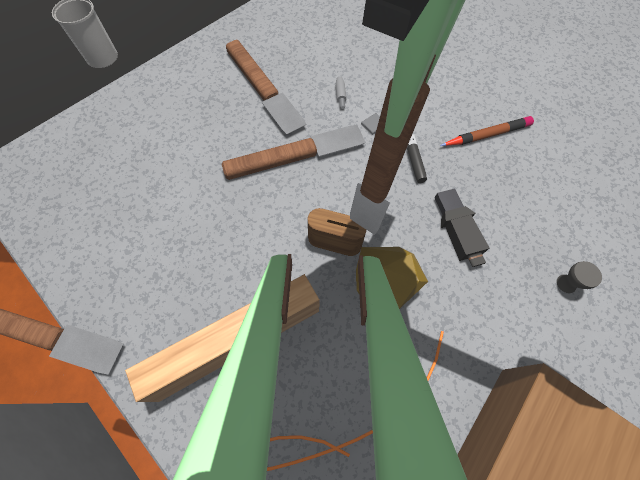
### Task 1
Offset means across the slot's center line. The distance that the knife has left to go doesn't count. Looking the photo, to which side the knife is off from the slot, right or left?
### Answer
Right
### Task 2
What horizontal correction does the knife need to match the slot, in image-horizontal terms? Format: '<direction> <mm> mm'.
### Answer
left 15.0 mm
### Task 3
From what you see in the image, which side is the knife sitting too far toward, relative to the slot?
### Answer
The right
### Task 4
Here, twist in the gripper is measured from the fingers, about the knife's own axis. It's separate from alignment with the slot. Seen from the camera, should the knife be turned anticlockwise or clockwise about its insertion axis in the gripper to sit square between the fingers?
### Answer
Anticlockwise
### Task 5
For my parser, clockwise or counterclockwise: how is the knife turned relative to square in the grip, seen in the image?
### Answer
clockwise
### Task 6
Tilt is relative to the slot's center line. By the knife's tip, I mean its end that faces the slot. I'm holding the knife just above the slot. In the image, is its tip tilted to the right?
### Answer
No
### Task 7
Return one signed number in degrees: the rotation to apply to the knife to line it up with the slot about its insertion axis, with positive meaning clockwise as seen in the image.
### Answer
-20
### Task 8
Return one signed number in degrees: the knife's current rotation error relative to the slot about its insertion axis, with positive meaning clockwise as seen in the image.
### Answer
20
